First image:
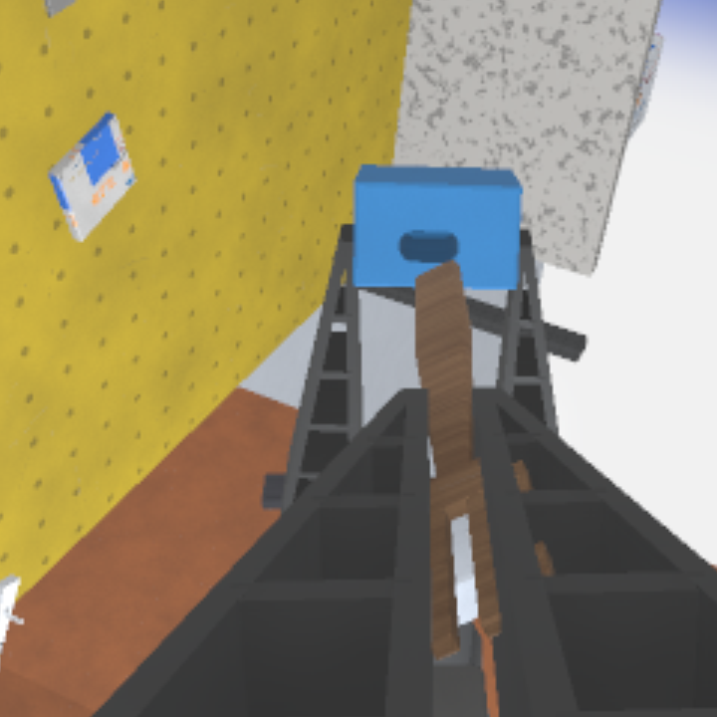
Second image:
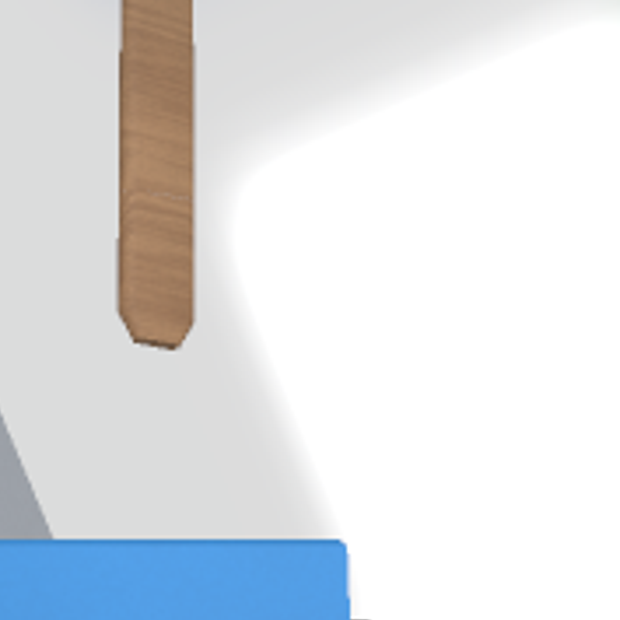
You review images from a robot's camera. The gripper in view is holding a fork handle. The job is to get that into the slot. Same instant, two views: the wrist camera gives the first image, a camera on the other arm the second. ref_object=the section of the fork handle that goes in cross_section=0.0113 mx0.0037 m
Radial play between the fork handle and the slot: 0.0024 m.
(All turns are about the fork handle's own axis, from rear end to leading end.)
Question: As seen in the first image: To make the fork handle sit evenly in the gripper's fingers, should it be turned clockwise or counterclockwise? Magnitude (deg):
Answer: 24° clockwise

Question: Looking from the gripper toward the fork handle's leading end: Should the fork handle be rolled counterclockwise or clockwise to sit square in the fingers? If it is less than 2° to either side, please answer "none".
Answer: Clockwise

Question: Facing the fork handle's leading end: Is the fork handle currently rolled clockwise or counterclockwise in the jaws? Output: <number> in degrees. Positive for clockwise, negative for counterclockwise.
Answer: 24

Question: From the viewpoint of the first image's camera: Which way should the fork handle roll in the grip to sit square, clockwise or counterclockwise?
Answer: Clockwise
